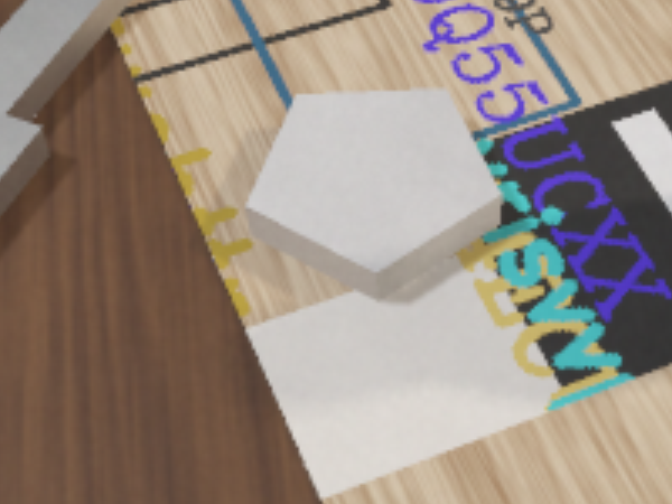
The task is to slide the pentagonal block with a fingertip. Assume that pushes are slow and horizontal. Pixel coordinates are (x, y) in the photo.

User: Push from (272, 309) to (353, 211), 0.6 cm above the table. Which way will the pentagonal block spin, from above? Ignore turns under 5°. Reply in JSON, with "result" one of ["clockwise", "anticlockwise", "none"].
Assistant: {"result": "none"}

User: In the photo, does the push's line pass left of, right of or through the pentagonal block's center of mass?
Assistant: Through it

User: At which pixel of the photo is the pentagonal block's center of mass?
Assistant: (374, 183)
